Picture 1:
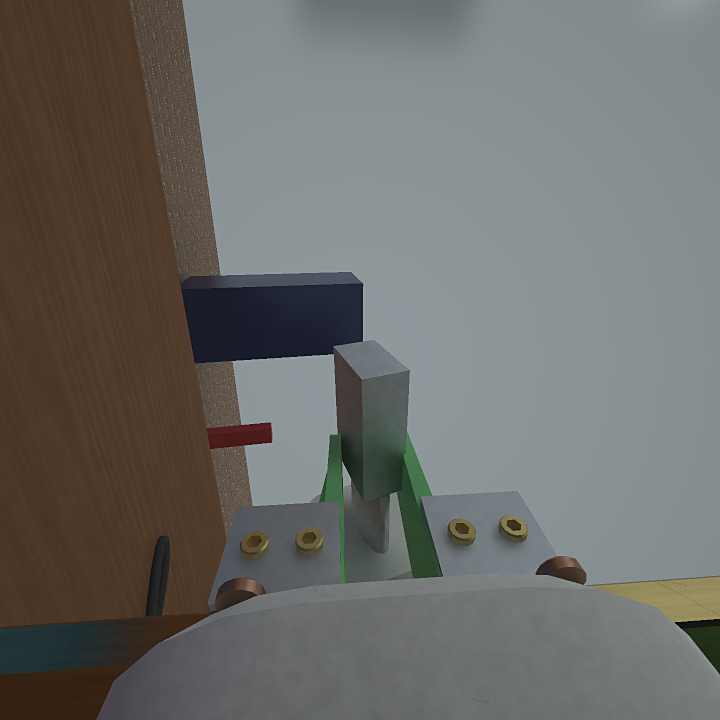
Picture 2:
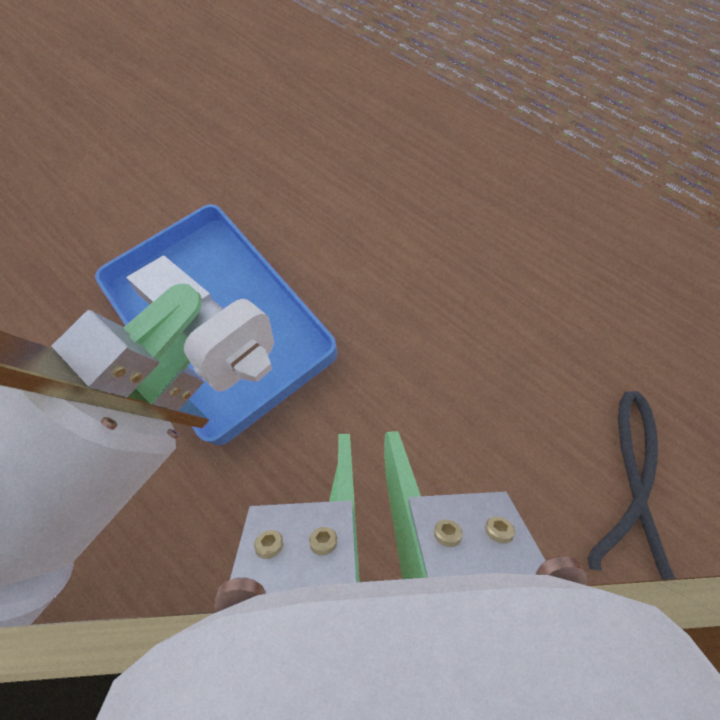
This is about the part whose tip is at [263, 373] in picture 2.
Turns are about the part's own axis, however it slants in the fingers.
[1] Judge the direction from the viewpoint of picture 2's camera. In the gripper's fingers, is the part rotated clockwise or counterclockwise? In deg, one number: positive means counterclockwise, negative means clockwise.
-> -17.6
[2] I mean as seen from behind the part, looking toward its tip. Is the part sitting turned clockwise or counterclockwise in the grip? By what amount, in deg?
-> counterclockwise, 17.6°
